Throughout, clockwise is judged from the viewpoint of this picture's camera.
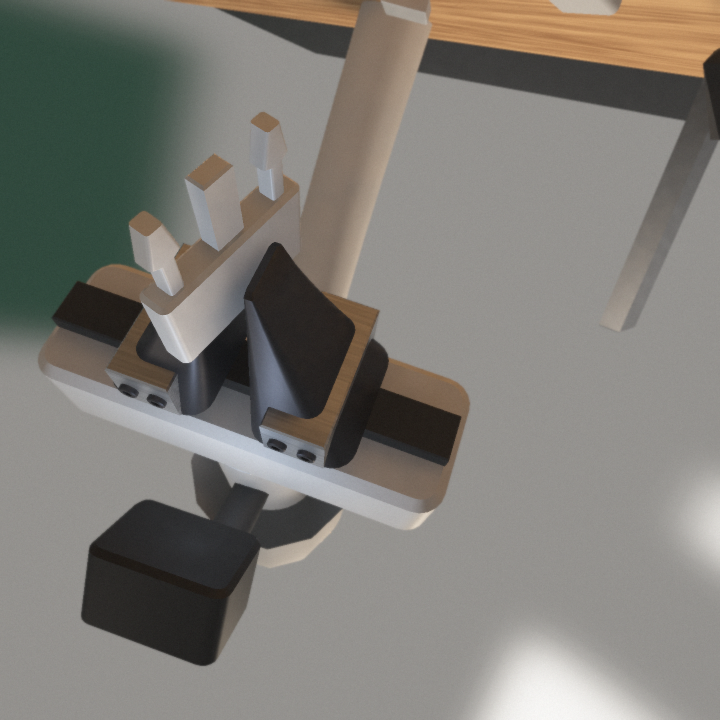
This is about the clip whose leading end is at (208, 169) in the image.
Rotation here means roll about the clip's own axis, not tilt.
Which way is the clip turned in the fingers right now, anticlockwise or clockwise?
Clockwise
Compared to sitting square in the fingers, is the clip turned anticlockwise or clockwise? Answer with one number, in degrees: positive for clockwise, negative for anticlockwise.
17
